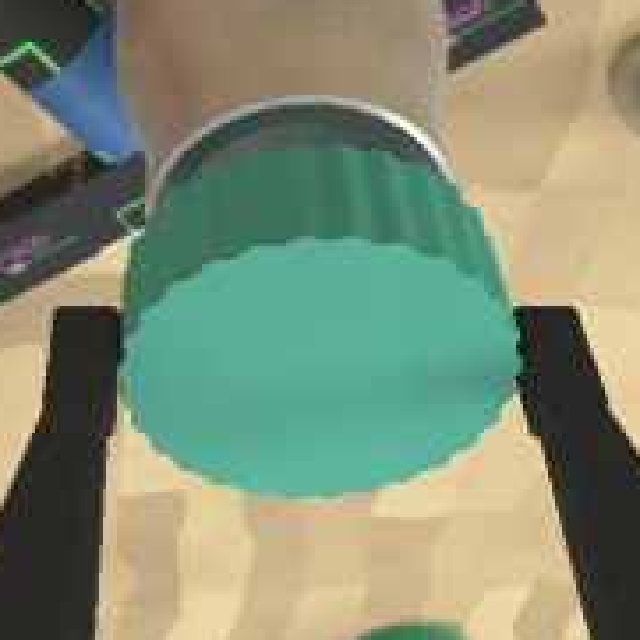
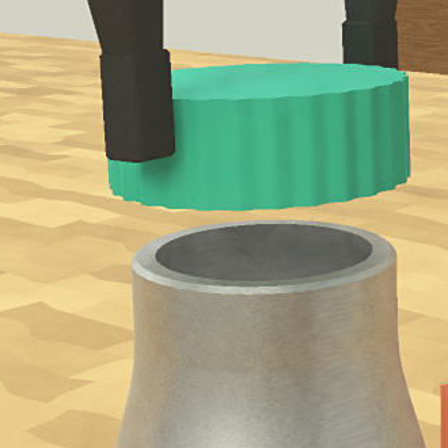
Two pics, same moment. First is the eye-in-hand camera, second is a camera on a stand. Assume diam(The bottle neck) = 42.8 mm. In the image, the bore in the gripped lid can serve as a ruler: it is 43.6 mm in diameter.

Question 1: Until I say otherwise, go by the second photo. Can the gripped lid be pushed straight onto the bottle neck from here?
Yes. It's lined up and straight, so slide it straight on.
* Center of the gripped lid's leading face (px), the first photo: [307, 287]
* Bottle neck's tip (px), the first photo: [300, 226]
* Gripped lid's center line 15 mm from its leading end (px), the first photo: [317, 375]
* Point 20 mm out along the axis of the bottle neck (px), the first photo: [313, 331]
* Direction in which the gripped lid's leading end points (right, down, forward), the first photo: [0.00, -0.66, 0.75]
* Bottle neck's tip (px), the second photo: [264, 250]
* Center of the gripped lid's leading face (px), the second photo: [261, 179]
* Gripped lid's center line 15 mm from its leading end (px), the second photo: [257, 86]
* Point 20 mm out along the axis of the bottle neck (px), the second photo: [261, 128]
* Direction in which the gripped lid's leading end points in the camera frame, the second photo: [0.03, 0.98, 0.17]
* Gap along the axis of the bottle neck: 11.7 mm
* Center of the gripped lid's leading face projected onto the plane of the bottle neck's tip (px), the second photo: [263, 249]
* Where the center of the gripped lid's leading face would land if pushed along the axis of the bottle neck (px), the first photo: [300, 228]
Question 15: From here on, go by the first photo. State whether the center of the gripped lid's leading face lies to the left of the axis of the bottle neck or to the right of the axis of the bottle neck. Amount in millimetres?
0.0 mm
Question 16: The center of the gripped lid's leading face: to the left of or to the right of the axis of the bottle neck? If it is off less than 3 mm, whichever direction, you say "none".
none
